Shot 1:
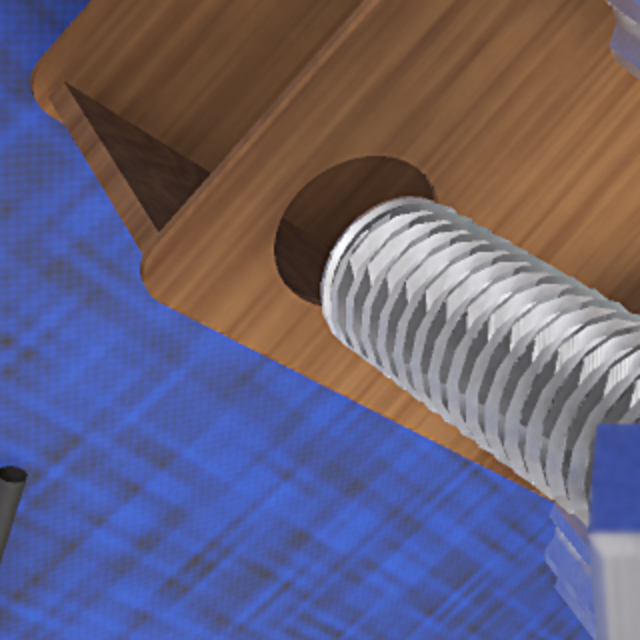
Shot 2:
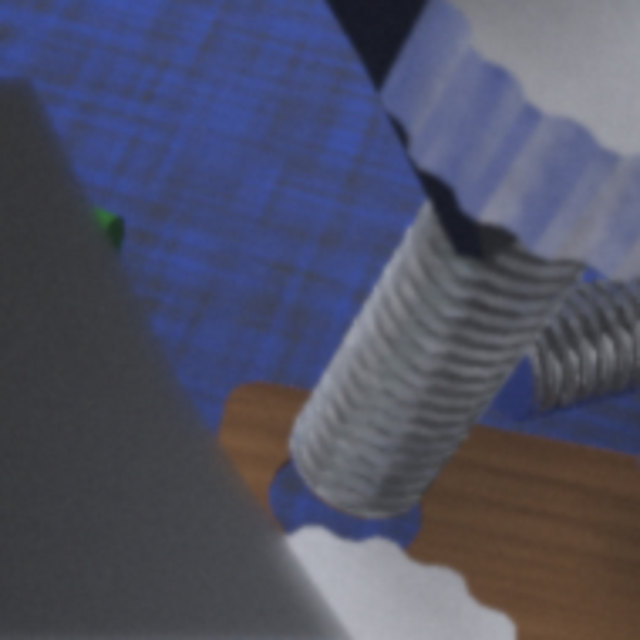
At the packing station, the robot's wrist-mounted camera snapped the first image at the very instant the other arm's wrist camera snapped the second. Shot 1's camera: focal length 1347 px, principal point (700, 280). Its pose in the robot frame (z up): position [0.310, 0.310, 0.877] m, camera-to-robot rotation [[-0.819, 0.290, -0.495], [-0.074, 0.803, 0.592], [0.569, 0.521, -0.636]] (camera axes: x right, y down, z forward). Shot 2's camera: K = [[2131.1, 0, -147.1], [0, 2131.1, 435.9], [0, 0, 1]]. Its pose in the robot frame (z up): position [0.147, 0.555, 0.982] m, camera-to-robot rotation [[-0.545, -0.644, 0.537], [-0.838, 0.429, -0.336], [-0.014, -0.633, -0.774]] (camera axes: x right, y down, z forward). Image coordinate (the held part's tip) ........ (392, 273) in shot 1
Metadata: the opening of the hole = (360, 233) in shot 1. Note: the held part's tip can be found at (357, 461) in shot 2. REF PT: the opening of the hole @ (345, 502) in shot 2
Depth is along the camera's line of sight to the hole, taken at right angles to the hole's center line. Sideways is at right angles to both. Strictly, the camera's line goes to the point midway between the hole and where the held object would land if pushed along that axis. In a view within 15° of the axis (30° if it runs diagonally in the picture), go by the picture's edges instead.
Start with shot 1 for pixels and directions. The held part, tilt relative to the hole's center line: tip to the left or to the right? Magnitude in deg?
Left, 11°

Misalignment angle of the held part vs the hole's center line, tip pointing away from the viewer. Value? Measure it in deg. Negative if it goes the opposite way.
+2
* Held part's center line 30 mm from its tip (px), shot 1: (558, 381)
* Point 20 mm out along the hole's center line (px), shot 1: (434, 324)
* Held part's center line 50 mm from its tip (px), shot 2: (515, 219)
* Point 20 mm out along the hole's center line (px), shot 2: (371, 409)
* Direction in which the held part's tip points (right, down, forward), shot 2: [-0.17, 0.57, 0.80]
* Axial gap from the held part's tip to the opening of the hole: 9.2 mm
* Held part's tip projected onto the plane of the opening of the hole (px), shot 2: (346, 502)
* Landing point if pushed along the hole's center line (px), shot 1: (360, 233)
